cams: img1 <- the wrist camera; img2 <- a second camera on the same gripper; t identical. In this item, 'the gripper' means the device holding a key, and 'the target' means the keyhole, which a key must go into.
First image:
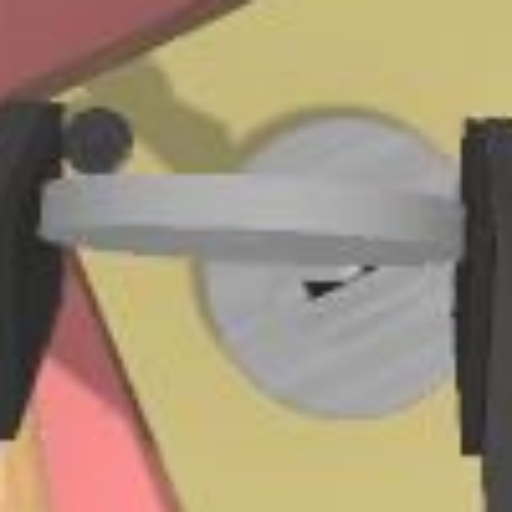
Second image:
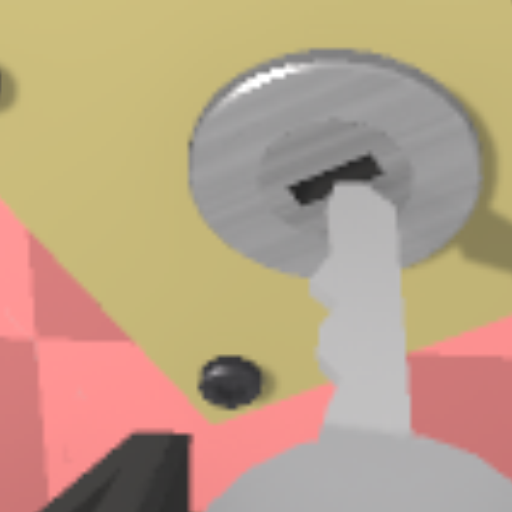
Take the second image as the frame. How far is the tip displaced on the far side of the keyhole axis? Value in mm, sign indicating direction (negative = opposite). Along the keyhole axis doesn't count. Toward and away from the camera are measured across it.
0

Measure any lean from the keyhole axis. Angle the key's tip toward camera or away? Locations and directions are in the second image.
away

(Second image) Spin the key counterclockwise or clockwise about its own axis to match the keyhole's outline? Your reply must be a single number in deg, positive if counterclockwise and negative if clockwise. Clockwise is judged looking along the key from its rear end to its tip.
28

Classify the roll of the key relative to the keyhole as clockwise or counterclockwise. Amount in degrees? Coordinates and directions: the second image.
clockwise, 28°

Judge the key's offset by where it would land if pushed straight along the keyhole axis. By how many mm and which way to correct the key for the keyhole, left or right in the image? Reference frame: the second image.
1 mm left

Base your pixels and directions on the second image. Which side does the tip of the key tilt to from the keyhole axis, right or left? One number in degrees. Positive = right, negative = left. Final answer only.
-3
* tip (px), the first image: x=332, y=269
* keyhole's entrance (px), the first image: x=347, y=265
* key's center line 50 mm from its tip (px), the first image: x=225, y=206
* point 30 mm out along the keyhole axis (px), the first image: x=316, y=274
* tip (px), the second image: x=349, y=190
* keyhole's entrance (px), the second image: x=335, y=180
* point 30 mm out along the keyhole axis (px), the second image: x=327, y=459
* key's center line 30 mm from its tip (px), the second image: x=364, y=495
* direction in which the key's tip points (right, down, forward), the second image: [-0.11, -0.71, 0.69]
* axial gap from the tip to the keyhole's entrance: 2 mm
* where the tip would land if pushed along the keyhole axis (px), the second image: x=349, y=177
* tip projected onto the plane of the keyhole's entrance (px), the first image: x=333, y=269
